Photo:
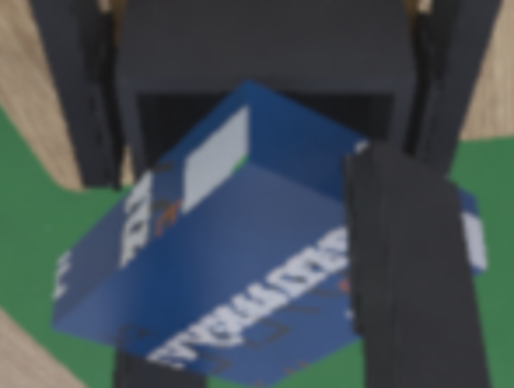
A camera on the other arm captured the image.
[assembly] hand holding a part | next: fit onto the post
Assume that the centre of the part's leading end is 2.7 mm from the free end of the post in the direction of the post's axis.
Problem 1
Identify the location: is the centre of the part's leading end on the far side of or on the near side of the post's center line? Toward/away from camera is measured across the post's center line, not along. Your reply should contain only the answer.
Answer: Far side
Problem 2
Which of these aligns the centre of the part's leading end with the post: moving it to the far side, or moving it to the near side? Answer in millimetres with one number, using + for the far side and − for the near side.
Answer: -5.4
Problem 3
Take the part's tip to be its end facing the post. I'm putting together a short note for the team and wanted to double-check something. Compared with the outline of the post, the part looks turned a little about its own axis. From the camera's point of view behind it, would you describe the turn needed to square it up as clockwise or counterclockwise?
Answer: Counterclockwise
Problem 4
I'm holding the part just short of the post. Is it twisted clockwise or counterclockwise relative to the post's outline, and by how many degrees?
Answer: Clockwise, 36 degrees.
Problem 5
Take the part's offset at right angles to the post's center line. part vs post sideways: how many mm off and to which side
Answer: 1.4 mm, left
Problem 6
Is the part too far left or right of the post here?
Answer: left
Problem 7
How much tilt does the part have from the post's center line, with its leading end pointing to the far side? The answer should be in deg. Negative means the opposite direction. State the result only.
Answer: -2
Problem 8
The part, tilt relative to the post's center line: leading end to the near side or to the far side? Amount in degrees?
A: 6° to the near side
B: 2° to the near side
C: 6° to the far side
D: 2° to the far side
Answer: B
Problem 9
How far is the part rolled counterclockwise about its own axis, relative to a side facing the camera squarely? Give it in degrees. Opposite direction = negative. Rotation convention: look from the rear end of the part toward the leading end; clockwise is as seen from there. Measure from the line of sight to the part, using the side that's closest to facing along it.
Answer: -36
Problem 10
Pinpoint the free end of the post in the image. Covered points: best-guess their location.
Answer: [264, 194]
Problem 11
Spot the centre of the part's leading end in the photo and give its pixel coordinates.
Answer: [255, 226]
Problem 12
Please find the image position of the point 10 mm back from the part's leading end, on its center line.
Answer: [255, 278]
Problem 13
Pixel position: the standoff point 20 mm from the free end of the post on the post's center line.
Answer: [265, 299]
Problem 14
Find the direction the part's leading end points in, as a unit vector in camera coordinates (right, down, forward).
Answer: [0.00, -0.88, 0.47]
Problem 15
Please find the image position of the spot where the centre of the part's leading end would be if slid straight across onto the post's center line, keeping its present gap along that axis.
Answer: [264, 207]
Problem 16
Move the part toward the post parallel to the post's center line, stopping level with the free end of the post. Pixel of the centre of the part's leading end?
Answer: [256, 213]
